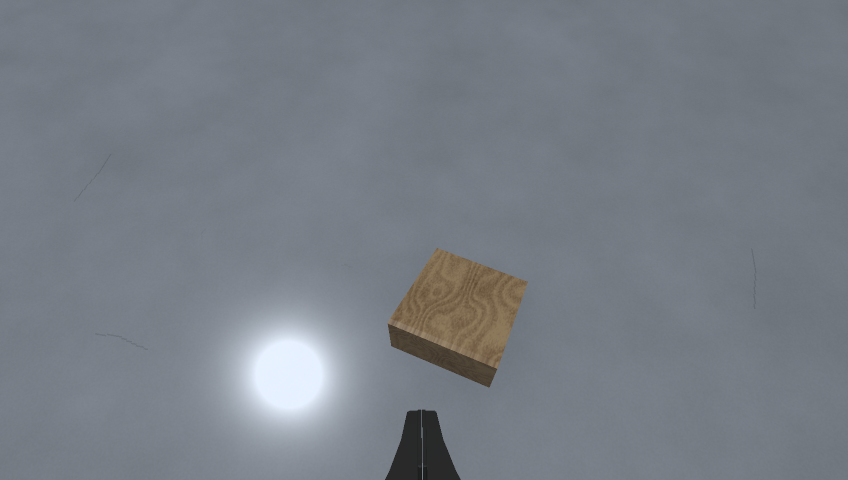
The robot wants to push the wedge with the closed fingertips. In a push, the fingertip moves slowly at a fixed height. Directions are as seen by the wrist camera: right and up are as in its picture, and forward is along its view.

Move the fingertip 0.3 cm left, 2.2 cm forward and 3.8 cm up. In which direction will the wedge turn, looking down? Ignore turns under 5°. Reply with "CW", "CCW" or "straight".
CW
